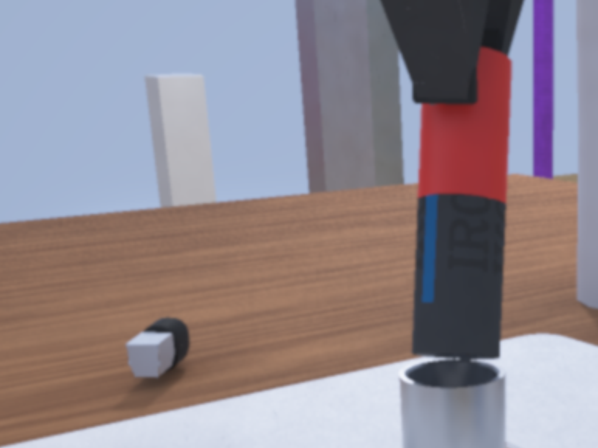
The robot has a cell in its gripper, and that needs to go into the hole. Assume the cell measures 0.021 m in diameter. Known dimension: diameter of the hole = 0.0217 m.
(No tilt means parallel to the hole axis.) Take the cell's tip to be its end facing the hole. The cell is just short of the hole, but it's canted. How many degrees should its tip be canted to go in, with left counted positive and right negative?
-3.9°

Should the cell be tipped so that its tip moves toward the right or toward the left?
Its tip should move toward the right.

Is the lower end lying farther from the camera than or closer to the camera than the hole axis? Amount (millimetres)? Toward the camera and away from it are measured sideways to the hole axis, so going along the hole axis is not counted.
Closer, 1.7 mm

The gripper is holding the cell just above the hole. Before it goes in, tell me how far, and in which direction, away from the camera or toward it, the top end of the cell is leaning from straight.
18.7 degrees, away from the camera

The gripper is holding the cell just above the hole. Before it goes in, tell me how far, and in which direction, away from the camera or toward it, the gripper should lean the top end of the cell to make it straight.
18.7 degrees, toward the camera

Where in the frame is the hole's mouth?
(452,372)

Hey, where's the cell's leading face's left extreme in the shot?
(411,354)

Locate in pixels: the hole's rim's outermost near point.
(452,385)

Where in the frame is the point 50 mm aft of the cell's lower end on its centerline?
(464,144)

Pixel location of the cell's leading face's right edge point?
(499,359)

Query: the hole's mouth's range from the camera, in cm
27.5 cm

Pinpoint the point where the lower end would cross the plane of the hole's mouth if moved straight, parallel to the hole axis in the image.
(456,374)
